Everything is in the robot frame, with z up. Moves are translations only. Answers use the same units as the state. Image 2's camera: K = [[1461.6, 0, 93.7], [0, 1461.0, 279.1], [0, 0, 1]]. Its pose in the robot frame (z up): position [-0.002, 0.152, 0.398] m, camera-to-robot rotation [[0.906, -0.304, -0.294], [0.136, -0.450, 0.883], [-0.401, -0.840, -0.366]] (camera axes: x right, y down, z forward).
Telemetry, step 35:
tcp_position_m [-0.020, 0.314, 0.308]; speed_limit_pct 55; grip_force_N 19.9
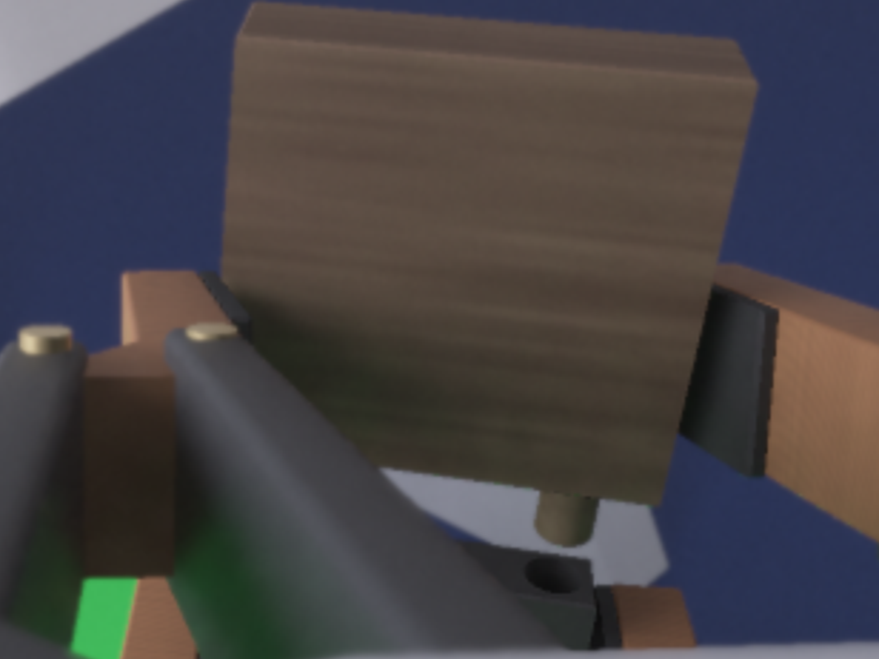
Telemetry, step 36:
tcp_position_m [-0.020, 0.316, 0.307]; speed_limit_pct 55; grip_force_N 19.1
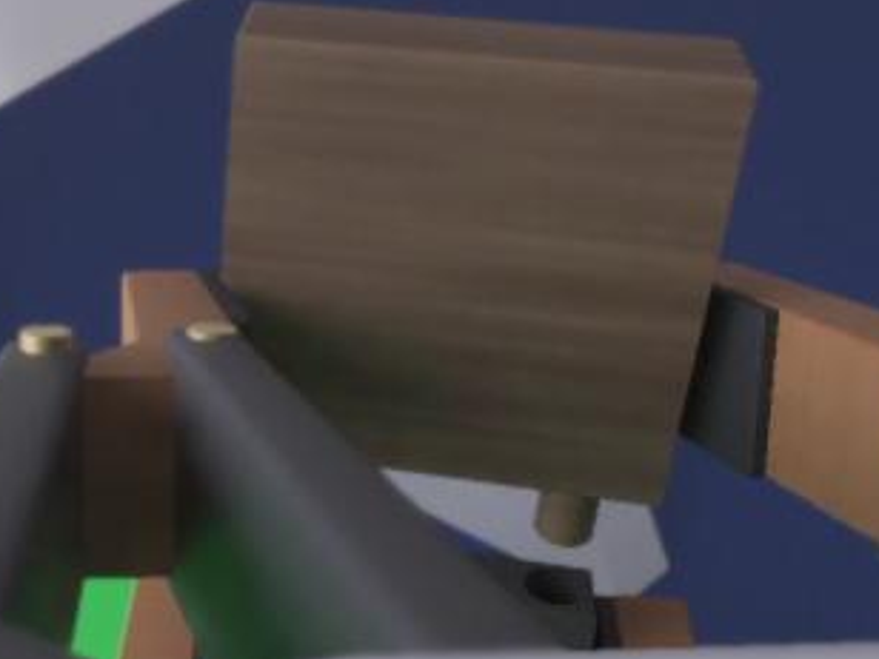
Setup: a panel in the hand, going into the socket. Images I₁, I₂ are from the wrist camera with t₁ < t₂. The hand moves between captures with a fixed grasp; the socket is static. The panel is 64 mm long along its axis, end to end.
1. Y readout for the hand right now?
0.316

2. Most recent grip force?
19.1 N

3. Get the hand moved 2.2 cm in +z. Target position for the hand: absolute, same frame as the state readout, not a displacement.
[-0.020, 0.316, 0.329]
